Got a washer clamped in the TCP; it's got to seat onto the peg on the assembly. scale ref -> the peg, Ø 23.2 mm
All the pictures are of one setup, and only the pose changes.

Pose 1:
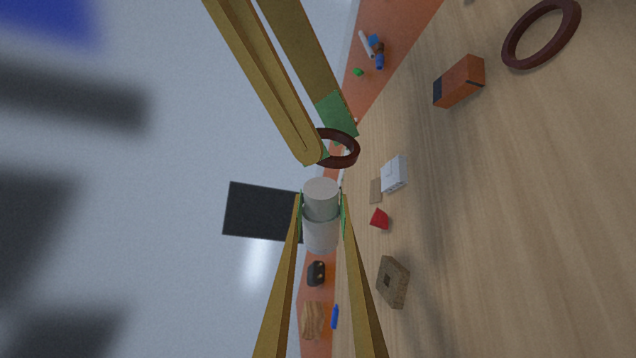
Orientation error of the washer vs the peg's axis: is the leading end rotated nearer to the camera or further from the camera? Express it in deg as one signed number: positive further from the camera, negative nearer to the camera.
3

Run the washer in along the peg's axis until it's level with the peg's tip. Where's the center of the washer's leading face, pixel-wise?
(328, 191)

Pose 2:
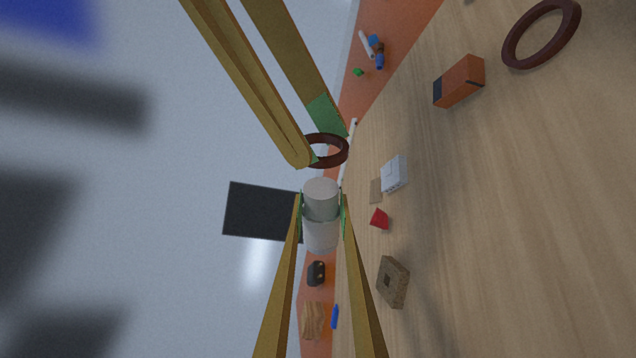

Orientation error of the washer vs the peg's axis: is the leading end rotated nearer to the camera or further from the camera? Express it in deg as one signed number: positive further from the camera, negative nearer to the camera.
0

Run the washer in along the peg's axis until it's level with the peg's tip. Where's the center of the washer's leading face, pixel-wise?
(321, 187)

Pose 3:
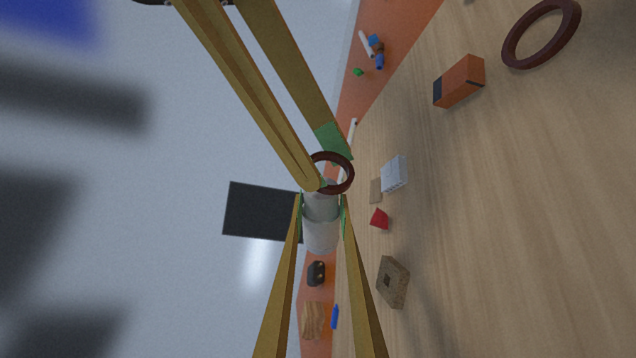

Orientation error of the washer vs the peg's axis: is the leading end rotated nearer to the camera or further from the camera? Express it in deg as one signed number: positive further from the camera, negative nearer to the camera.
13

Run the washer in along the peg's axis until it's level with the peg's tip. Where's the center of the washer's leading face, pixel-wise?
(327, 185)

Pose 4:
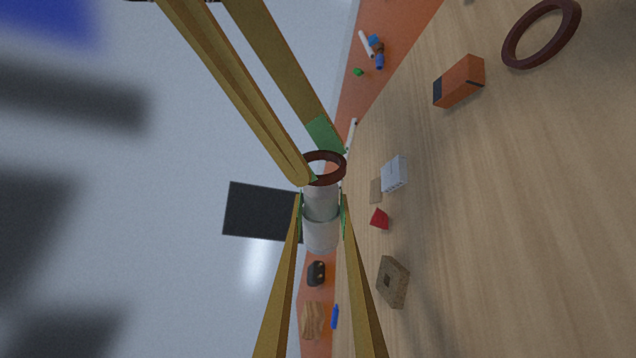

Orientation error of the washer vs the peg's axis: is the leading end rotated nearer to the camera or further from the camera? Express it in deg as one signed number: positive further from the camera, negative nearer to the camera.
-1

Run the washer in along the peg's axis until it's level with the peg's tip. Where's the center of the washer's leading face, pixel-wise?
(320, 187)

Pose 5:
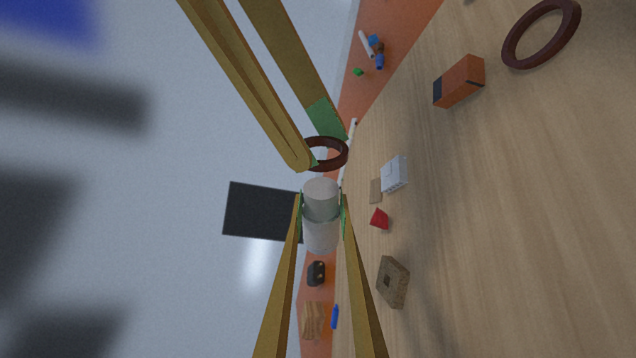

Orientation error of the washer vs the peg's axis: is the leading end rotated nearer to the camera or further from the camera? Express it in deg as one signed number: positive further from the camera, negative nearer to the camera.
0

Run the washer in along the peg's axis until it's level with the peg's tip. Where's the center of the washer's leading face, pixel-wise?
(321, 187)

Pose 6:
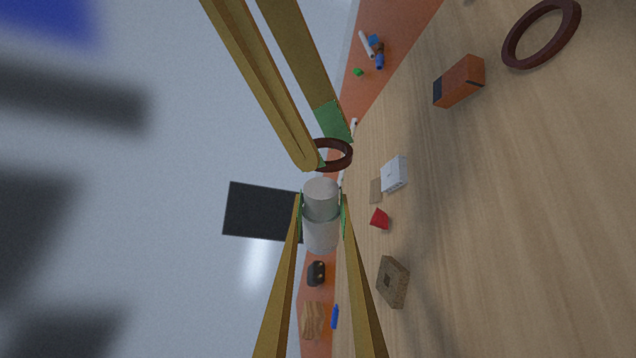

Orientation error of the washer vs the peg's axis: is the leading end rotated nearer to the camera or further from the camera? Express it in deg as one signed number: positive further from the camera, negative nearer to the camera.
0

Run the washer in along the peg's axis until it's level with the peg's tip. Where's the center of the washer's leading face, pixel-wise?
(326, 183)

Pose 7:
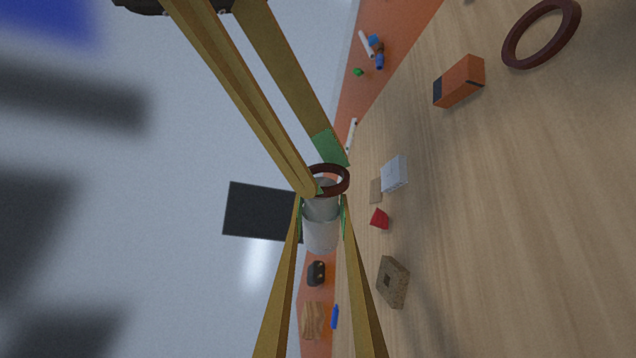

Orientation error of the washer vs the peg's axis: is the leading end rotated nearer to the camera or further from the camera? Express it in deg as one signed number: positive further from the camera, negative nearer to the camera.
-4

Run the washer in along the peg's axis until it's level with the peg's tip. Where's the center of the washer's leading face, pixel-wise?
(324, 186)

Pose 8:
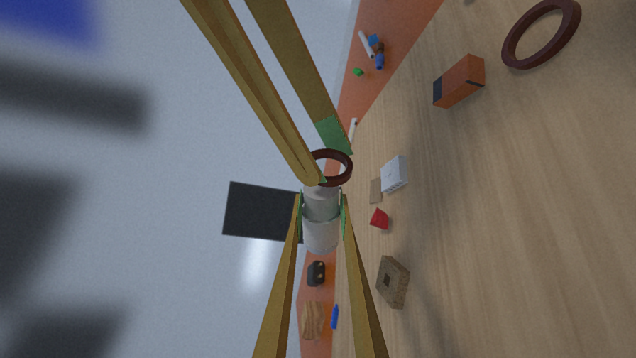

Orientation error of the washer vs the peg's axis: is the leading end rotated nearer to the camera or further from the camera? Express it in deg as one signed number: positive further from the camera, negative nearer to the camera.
5

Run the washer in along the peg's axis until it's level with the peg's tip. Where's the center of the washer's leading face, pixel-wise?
(327, 181)
